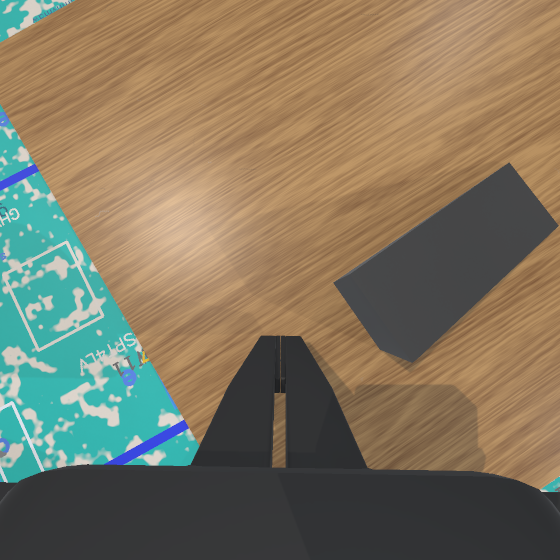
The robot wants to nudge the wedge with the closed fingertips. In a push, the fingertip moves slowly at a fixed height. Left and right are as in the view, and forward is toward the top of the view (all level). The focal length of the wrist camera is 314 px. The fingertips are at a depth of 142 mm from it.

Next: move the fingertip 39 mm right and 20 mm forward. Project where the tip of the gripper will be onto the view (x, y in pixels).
(367, 297)

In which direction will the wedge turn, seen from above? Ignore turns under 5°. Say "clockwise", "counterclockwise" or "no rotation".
no rotation
